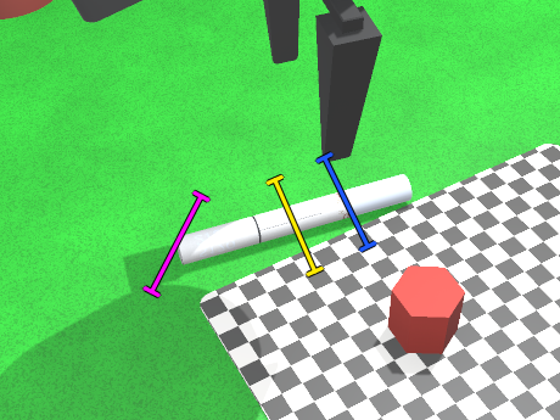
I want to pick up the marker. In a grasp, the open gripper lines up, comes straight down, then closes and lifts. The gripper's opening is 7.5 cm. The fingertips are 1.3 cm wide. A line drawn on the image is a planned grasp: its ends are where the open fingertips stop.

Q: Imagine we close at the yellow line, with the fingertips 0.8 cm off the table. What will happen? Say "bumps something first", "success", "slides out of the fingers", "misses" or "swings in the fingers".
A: success
